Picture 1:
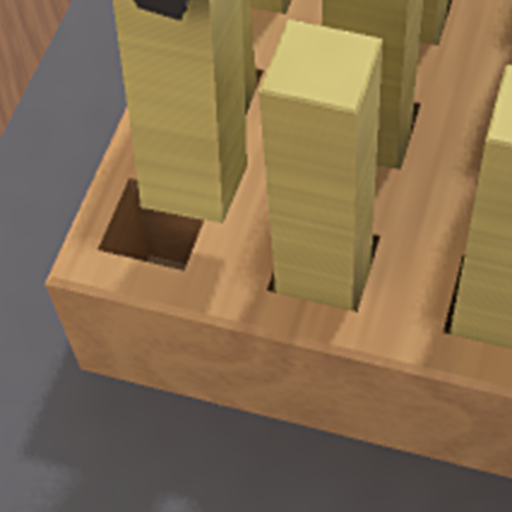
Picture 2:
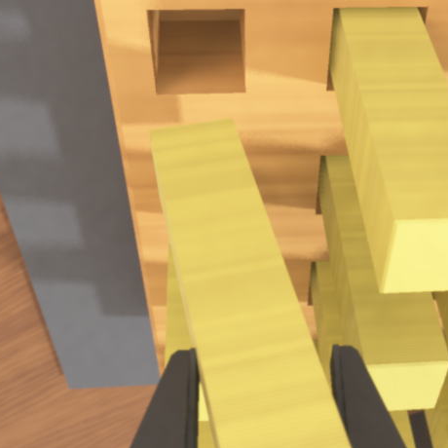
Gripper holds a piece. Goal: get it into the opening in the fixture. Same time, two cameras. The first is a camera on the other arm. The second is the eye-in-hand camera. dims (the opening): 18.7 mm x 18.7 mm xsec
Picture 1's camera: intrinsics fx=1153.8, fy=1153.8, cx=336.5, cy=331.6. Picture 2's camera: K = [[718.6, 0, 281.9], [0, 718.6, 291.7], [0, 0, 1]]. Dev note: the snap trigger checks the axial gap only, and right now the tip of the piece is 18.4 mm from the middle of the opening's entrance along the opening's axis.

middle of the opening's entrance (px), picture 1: [156, 223]
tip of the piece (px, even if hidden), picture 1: [195, 188]
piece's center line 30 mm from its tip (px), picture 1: [184, 60]
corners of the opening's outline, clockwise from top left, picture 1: [129, 177], [213, 197], [184, 271], [96, 250]
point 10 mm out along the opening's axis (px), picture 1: [149, 194]
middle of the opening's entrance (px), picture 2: [198, 53]
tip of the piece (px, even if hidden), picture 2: [194, 156]
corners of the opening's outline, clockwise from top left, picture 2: [146, 9], [244, 8], [245, 92], [156, 94]
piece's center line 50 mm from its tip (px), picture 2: [251, 358]
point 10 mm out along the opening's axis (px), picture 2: [198, 82]
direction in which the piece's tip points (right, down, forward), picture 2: [-0.25, -0.73, 0.64]
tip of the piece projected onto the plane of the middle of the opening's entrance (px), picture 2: [194, 101]
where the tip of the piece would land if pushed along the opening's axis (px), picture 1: [205, 241]
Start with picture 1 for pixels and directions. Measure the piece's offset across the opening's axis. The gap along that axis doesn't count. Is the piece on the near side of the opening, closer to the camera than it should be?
Yes
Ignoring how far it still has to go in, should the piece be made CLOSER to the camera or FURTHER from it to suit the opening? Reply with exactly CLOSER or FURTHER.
FURTHER
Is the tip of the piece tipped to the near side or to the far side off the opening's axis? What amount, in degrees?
near side, 9 degrees
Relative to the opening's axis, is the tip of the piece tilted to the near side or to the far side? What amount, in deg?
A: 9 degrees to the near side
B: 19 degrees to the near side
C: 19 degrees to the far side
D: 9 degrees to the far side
A
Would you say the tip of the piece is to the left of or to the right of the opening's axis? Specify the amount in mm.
right, 8.9 mm
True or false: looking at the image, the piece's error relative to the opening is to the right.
True
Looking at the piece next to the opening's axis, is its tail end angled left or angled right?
right
